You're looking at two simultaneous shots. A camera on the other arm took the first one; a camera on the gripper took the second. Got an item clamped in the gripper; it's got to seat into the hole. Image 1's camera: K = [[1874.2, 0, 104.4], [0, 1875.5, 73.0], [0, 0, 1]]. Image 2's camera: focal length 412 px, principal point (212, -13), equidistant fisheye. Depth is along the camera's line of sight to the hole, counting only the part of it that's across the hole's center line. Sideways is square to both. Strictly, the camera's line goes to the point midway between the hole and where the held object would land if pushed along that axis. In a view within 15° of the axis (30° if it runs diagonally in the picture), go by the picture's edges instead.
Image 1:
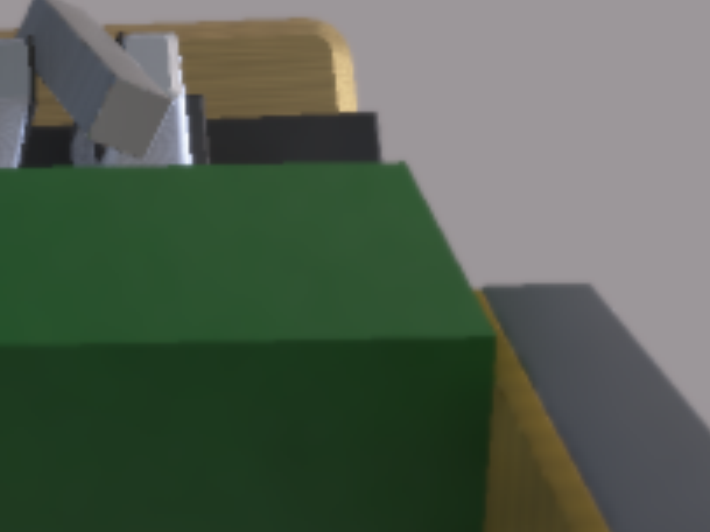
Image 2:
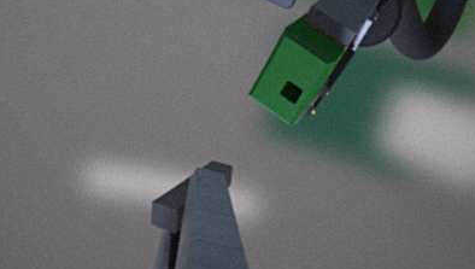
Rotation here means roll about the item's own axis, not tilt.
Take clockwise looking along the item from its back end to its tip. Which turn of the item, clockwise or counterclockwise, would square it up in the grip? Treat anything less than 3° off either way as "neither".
clockwise
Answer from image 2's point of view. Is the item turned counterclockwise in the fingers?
yes
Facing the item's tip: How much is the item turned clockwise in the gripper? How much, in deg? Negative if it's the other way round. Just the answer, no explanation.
27
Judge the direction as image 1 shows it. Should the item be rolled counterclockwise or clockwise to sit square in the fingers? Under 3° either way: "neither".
counterclockwise
